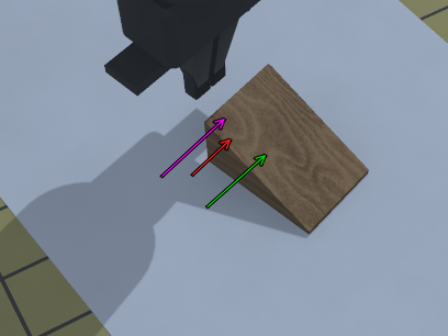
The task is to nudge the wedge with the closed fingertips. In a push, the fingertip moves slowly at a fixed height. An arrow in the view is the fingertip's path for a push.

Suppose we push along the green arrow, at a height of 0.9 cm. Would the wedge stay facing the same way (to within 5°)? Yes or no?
Yes
